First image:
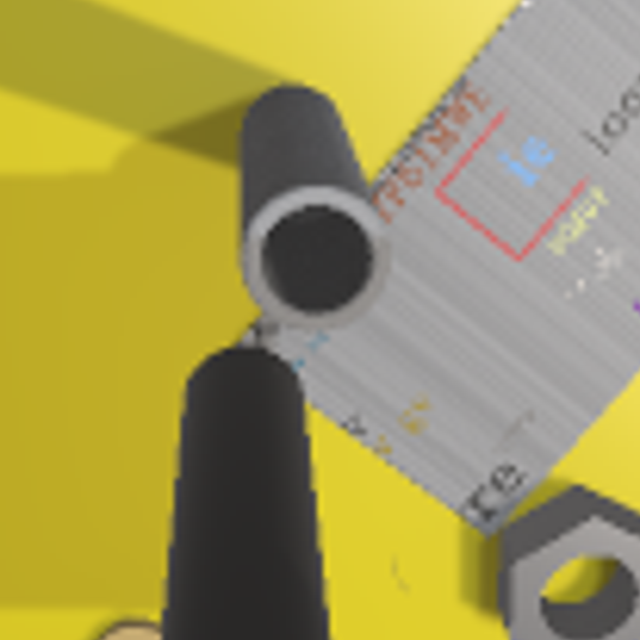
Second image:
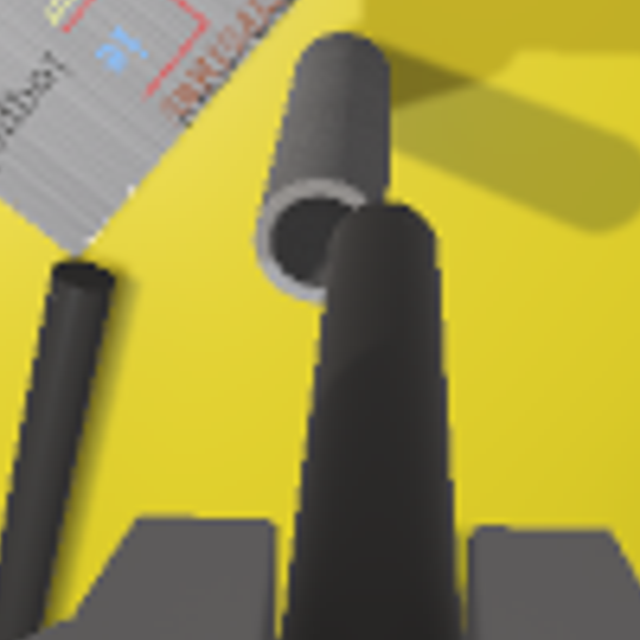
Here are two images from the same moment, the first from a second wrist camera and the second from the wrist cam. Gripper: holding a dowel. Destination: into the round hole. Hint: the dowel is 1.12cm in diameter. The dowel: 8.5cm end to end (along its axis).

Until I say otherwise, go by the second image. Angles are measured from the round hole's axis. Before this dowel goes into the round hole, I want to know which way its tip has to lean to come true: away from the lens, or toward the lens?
Toward the lens
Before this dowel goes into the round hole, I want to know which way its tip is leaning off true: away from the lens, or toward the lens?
Away from the lens
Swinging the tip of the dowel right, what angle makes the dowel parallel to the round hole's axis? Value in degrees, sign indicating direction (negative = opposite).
0
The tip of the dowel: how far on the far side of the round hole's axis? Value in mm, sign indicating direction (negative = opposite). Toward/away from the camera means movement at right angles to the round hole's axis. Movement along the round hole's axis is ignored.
-8.1
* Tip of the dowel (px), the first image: (243, 402)
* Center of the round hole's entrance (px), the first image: (316, 260)
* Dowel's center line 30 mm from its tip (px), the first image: (245, 561)
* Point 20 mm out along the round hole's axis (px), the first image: (326, 319)
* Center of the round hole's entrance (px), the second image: (320, 243)
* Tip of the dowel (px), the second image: (384, 251)
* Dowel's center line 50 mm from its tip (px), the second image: (376, 495)
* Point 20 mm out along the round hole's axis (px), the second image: (310, 315)
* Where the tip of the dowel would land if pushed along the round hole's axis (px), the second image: (386, 183)
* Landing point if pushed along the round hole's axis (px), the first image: (243, 332)
